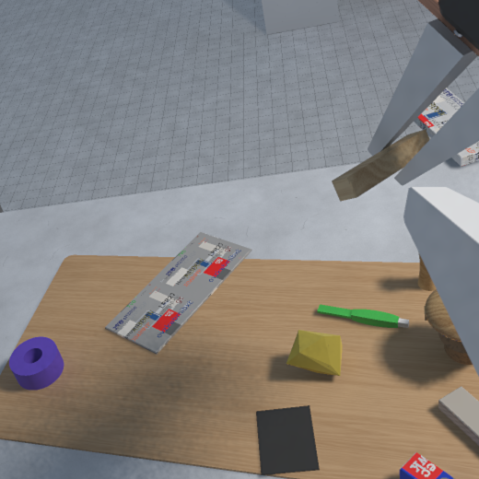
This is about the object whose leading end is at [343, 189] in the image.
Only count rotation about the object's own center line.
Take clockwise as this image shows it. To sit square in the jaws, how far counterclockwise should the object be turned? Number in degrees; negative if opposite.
26

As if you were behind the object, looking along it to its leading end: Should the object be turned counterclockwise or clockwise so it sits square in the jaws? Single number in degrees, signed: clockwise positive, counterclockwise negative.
26

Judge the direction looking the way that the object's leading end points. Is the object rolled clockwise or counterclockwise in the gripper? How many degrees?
26° counterclockwise

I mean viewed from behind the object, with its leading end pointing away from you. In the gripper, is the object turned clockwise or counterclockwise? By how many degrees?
26° counterclockwise

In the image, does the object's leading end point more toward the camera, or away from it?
toward
